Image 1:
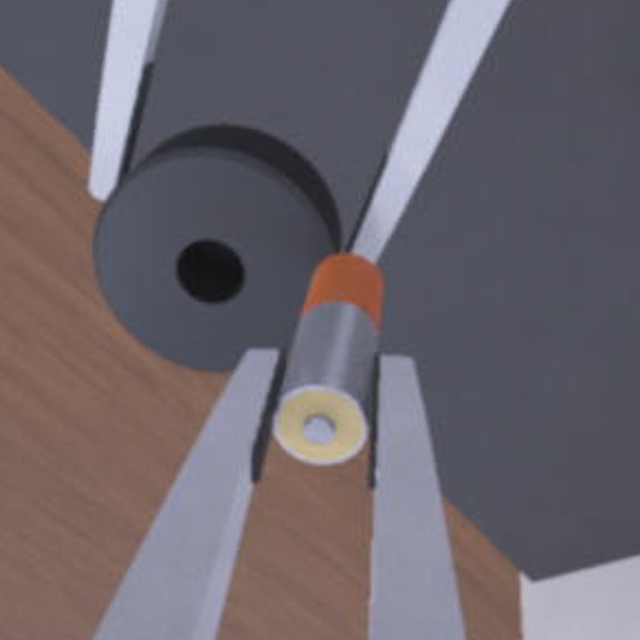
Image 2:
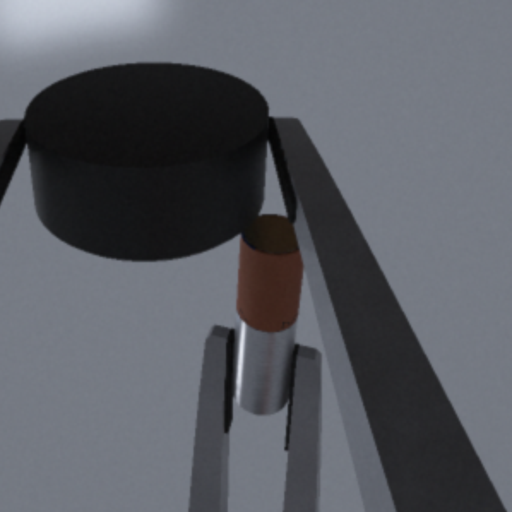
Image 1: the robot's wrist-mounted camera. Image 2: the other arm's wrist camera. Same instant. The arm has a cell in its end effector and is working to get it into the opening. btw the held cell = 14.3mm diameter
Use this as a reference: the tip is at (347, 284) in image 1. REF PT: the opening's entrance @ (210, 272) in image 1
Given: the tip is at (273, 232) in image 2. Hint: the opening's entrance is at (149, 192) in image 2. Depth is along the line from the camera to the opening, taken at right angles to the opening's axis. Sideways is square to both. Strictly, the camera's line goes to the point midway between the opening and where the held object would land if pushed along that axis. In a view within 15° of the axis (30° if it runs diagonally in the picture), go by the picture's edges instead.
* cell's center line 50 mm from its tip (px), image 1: (319, 427)
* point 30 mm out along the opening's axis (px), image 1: (174, 337)
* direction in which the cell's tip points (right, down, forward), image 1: [0.08, -0.49, 0.87]
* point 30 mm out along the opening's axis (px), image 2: (152, 295)
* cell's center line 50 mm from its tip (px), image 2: (260, 391)
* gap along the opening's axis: 4.0 mm
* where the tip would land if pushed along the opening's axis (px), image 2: (274, 217)
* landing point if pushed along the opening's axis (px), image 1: (348, 277)
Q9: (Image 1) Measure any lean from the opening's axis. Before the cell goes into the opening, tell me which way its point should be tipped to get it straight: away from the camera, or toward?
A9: Away
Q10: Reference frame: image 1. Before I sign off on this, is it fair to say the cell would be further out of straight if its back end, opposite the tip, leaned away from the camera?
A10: Yes
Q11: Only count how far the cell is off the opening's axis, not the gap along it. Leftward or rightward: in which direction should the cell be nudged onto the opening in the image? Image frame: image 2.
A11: Leftward
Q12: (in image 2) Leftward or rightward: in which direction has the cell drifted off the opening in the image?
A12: Rightward
